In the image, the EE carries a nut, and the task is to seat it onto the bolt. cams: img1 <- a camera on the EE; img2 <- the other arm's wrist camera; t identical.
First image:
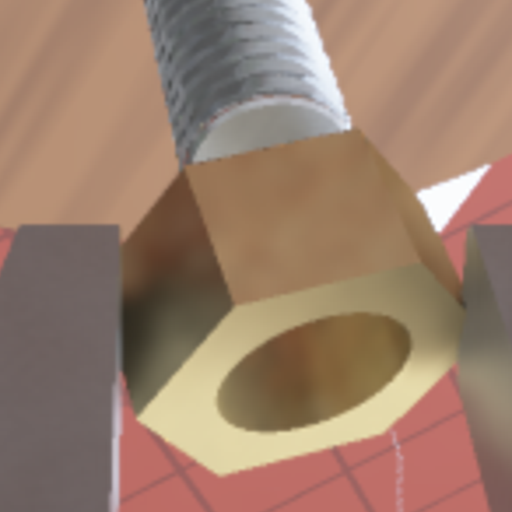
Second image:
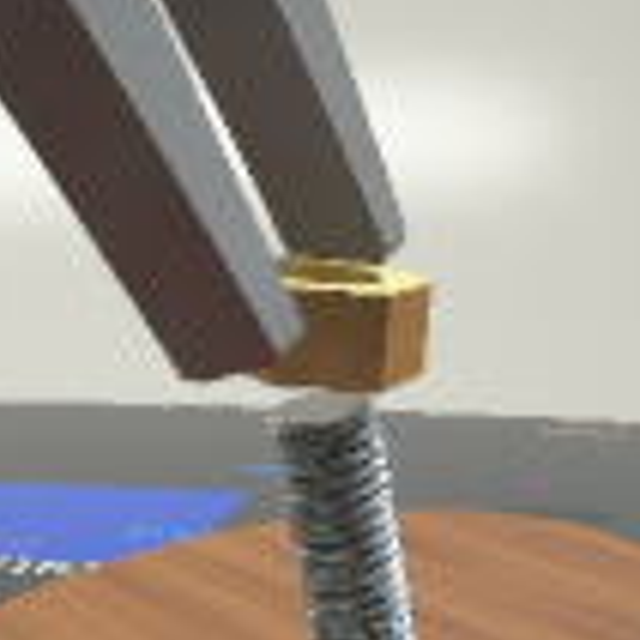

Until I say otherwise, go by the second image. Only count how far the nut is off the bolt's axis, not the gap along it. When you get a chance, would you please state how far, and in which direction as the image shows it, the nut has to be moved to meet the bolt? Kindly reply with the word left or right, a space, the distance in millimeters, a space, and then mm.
left 1 mm

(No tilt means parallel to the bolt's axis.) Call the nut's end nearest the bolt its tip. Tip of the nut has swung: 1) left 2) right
1

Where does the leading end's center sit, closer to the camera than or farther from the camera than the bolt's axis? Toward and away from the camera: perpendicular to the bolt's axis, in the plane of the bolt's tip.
Closer

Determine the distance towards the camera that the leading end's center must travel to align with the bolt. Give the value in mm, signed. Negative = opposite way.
-2
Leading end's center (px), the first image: (261, 236)
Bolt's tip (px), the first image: (271, 169)
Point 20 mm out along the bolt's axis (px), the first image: (339, 403)
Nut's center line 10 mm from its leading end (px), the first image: (313, 371)
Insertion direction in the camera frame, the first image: [-0.13, -0.51, 0.85]
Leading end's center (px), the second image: (319, 369)
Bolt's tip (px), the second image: (319, 405)
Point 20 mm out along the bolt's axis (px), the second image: (283, 223)
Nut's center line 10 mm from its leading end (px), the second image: (325, 275)
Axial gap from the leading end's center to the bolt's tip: 4 mm
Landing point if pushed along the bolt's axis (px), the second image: (326, 409)
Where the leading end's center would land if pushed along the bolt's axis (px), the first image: (248, 190)

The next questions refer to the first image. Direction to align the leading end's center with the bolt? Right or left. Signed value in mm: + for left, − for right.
-2

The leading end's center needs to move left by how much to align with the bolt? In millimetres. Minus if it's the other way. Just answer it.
-2

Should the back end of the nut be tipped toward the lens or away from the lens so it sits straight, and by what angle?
Toward the lens, 14°

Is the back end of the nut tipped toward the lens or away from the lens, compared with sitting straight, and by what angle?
Away from the lens, 14°
